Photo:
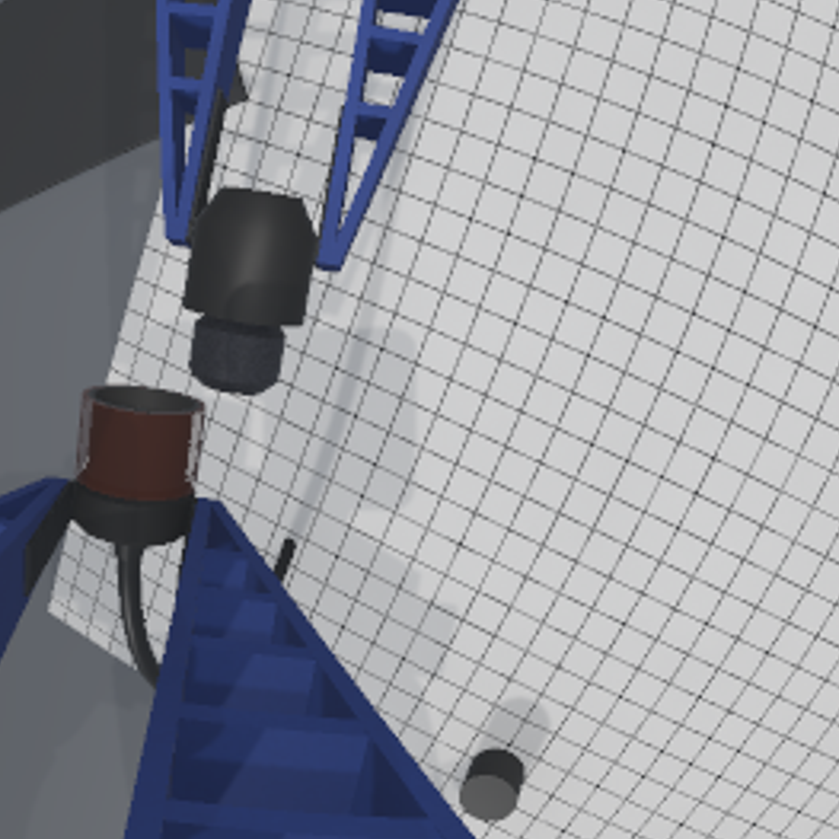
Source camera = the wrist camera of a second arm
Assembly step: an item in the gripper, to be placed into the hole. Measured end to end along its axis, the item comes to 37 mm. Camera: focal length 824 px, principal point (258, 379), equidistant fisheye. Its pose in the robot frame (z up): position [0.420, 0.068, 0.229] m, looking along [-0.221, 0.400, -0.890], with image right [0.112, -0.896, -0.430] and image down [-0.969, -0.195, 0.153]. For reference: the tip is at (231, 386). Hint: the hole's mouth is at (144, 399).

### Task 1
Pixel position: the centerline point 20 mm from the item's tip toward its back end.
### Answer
(247, 283)
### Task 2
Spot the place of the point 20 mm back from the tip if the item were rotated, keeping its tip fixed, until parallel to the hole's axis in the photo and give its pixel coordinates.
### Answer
(245, 282)
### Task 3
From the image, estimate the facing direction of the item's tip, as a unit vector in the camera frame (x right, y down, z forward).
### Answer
[-0.16, 0.97, 0.19]
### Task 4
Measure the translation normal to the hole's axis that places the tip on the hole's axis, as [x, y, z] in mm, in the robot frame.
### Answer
[1.0, 8.0, 18.0]
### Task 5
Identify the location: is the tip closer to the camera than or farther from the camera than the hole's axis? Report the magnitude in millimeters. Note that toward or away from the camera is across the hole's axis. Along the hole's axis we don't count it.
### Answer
Can't tell exactly from this view: somewhere between 10.0 mm farther and 21.0 mm farther. I'd look again from closer, or from another side.
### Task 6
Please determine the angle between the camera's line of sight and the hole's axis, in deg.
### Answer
78
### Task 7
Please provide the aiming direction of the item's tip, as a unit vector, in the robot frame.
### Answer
[-1.00, 0.03, 0.05]
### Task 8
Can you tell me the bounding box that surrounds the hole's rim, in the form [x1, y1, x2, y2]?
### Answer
[93, 387, 194, 411]
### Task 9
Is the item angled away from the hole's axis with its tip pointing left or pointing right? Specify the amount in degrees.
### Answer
1° left
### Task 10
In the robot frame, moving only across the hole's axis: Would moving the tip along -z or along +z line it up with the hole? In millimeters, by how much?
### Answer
18.0 mm +z
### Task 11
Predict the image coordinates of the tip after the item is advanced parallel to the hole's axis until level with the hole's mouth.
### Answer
(230, 396)
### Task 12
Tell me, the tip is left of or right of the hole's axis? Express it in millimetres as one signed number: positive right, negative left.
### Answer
15.6
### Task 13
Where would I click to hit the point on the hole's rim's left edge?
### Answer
(93, 392)
